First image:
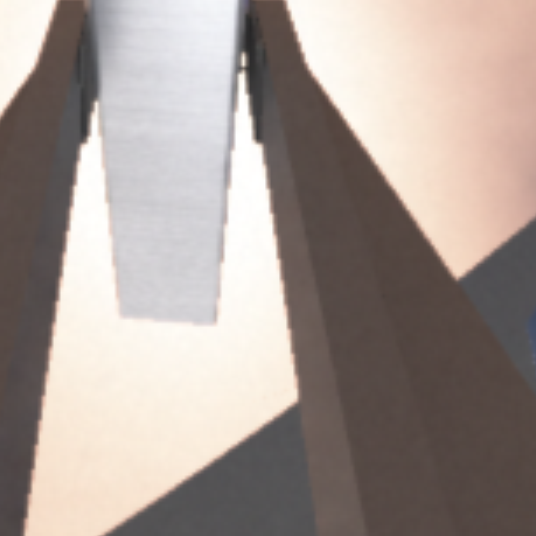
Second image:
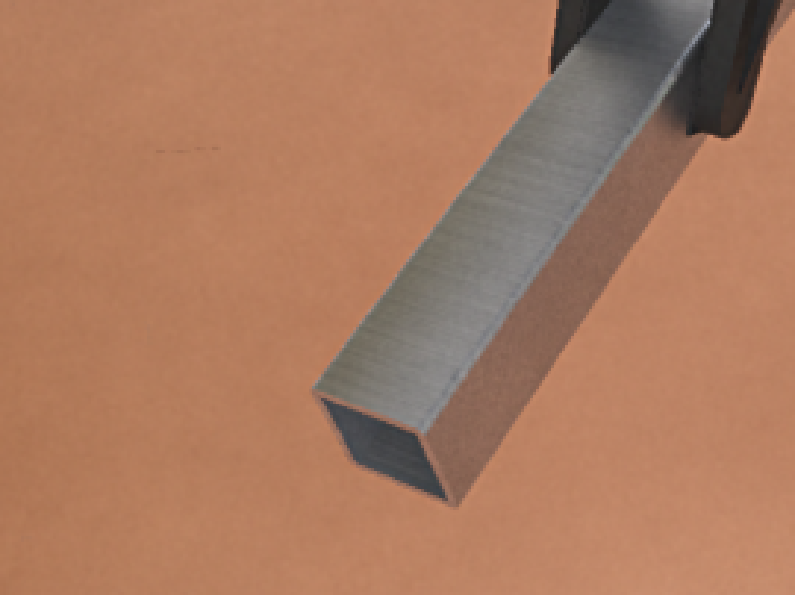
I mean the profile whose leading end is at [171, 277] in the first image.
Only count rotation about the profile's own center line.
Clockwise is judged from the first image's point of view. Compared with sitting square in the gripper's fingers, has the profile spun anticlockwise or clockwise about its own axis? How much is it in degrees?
Clockwise, 5.4°
